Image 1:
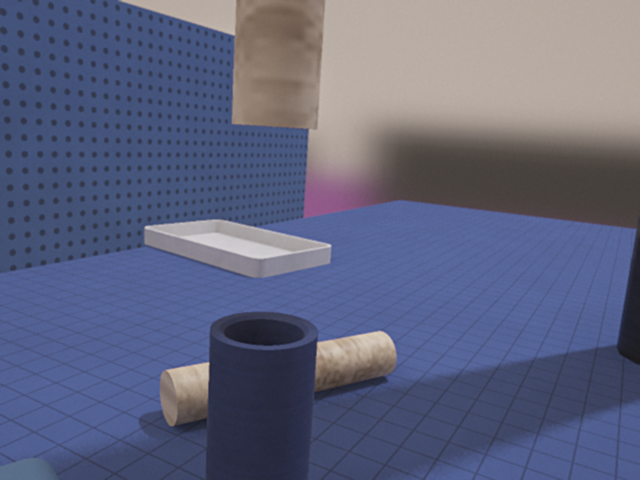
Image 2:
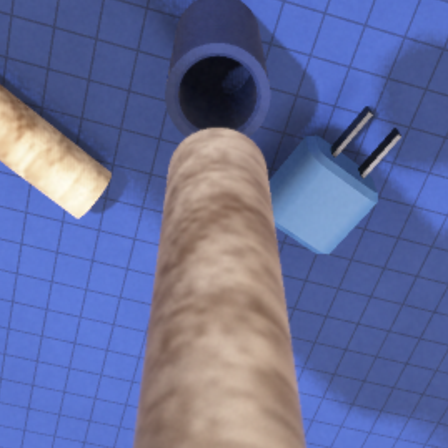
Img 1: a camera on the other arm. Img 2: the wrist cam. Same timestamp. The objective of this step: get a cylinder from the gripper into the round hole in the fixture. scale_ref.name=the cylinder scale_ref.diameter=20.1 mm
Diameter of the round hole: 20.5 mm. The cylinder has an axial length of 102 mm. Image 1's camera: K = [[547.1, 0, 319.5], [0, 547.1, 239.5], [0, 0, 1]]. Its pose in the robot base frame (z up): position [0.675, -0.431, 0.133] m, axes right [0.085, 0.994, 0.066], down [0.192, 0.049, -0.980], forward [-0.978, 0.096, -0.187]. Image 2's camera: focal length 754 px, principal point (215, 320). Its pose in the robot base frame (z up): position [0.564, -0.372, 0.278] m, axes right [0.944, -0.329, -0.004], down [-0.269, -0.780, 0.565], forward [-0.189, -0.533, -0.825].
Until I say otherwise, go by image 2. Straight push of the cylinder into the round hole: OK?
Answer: Yes. It's lined up and straight, so push it straight in.
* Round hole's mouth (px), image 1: (264, 328)
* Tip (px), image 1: (275, 126)
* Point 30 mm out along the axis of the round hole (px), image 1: (270, 211)
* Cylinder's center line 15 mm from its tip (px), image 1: (278, 60)
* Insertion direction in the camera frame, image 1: [-0.07, 0.98, 0.19]
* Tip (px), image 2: (217, 175)
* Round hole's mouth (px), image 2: (217, 97)
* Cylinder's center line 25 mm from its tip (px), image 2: (217, 232)
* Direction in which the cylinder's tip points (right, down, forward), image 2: [0.00, -0.57, 0.82]
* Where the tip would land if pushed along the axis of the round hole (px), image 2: (217, 96)
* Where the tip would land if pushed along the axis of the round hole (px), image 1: (265, 328)
